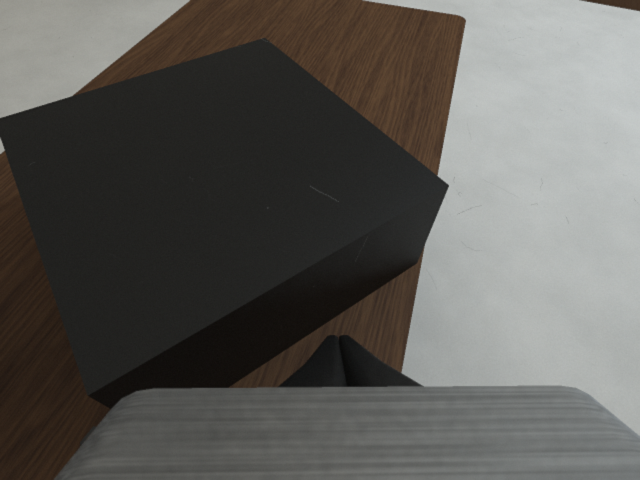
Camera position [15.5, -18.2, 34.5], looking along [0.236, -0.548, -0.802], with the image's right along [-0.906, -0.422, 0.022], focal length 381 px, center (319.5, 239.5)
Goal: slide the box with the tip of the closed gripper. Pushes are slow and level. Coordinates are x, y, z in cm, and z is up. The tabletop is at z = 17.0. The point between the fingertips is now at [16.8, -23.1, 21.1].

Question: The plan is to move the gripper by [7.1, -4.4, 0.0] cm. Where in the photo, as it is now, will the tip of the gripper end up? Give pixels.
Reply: [234, 203]

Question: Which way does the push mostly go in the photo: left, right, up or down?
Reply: up

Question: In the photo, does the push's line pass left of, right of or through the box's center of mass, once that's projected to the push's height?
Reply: Through it

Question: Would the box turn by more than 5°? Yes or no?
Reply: No
